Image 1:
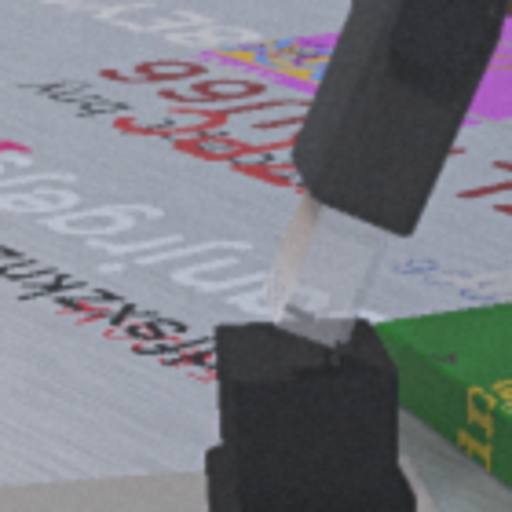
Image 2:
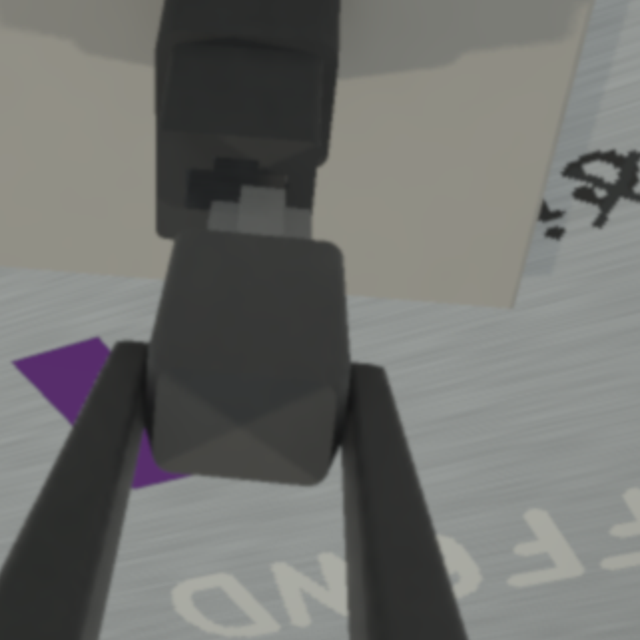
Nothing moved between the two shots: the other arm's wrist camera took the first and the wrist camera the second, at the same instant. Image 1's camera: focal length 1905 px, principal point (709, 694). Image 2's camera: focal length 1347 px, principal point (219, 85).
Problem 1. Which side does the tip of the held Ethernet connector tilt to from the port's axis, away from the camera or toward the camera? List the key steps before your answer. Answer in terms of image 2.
If it were straight, the held Ethernet connector would be seen about 47° from end-on
It's seen about 22° from end-on
Its back end leans 47 - 22 = 25° toward the camera, so its tip points away from the camera
Answer: Away
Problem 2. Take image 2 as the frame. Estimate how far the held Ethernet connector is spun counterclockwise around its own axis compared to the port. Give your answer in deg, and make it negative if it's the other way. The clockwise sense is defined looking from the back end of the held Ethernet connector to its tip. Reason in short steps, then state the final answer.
Across its tip, its midline runs from (210, 226) to (309, 235)
Matched to the port, that would run from (210, 227) to (309, 234)
So it's rolled about 1° clockwise
Answer: -1
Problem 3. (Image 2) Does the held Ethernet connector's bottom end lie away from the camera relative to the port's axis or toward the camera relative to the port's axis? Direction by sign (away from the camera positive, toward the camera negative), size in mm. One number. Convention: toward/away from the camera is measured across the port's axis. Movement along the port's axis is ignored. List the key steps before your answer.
Image 2: tip at (259, 230), port at (234, 192)
Image 1: tip at (296, 320), port at (304, 348)
Let g be the gap along the axis, d the offset away from image 2's camera, and s the offset to the right in image 2
s ≈ 3.4 mm
In image 2 it looks 4.1 mm out along the axis: 0.71 g + 0.7 d - 0.01 s = 4.1
In image 1 it looks -0.8 mm across the axis (right is positive): -0.99 d + 0.13 s = -0.8
Solving: g = 4.6 mm, d = 1.3 mm
Answer: 1.3
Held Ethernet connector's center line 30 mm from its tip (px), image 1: (403, 70)
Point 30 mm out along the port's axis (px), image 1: (294, 82)
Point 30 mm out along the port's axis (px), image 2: (212, 400)
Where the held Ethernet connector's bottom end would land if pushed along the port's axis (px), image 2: (262, 202)
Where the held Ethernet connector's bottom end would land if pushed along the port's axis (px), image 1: (297, 359)
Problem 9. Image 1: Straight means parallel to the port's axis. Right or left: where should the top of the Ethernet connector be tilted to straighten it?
left
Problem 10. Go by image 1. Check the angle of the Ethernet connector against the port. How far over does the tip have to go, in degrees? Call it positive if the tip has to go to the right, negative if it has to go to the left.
+24°
